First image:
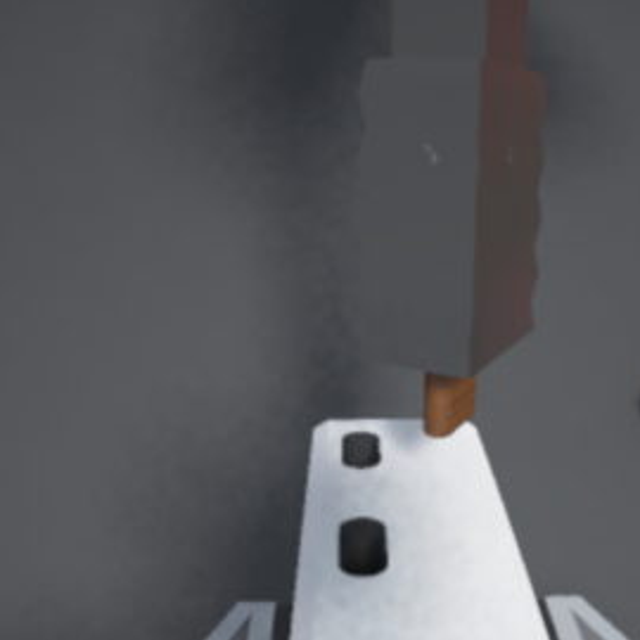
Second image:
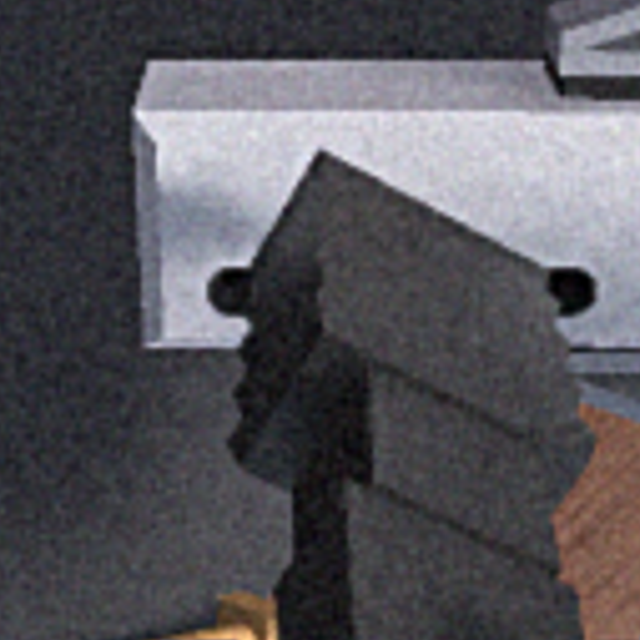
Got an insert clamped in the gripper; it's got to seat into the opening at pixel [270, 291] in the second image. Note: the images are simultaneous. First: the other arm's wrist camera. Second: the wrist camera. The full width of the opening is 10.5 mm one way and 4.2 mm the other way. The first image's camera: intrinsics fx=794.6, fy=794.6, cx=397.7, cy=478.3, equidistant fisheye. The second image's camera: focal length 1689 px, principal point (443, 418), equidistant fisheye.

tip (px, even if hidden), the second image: (394, 224)
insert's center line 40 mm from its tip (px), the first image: (463, 26)
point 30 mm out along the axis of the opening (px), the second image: (257, 479)
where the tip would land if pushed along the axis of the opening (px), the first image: (446, 485)
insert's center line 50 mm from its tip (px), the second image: (427, 603)
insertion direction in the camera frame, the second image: [-0.06, -0.49, 0.87]
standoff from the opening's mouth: 7.3 mm
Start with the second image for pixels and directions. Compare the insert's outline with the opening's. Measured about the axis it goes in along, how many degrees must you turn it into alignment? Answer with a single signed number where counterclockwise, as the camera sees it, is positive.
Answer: +29 degrees
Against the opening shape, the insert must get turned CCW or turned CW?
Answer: CCW
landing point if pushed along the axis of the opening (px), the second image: (391, 189)
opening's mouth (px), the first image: (361, 448)
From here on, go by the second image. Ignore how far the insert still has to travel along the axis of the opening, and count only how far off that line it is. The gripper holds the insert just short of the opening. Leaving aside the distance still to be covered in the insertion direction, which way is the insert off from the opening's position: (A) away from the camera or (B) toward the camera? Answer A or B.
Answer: B
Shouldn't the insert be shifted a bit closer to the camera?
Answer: No
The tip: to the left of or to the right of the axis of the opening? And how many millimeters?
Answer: right, 9.9 mm
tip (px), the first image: (449, 423)
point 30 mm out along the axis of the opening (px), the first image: (361, 193)
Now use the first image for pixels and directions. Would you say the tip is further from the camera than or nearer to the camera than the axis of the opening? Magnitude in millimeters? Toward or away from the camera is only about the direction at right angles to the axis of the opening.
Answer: nearer, 9.3 mm
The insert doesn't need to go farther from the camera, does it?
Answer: Yes, it does.
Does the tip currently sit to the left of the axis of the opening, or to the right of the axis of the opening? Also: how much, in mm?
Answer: right, 9.8 mm
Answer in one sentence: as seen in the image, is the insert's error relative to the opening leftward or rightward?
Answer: Its error is rightward.
